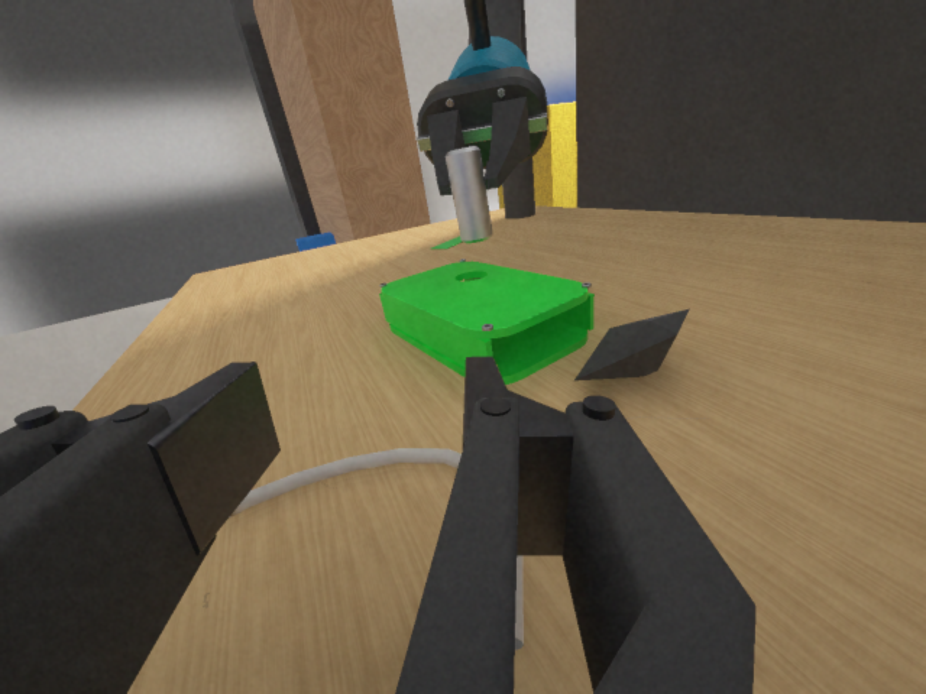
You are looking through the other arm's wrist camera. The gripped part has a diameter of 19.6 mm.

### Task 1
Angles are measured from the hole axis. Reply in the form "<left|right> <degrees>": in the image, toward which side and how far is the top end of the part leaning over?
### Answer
left 3
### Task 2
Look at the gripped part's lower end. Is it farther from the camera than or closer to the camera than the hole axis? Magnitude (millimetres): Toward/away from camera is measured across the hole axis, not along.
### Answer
Unclear from this view: somewhere between 5 mm closer and 9 mm farther. I'd look again from closer, or from another side.
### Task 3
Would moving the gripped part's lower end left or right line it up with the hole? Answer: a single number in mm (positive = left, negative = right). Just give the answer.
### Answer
7
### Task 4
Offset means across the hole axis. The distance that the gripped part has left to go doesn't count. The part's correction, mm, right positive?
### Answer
-7 mm
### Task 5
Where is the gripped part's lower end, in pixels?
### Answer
[477, 240]
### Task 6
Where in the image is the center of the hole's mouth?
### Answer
[471, 275]
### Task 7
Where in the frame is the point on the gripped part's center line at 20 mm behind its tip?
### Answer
[471, 205]
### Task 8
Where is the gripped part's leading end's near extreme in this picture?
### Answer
[477, 242]
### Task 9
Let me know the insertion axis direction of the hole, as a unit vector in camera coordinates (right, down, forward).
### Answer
[0.14, 0.89, 0.44]
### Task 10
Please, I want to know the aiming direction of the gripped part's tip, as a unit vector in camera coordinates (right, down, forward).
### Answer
[0.19, 0.88, 0.43]
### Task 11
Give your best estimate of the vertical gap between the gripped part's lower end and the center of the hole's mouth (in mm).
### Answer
21
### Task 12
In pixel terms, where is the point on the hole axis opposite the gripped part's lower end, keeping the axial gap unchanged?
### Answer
[466, 241]
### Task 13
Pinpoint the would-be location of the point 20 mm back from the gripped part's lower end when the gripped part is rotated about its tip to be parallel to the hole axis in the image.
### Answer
[473, 205]
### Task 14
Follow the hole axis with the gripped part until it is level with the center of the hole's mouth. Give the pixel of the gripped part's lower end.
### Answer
[481, 273]
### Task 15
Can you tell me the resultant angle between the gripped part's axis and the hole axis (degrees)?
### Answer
3
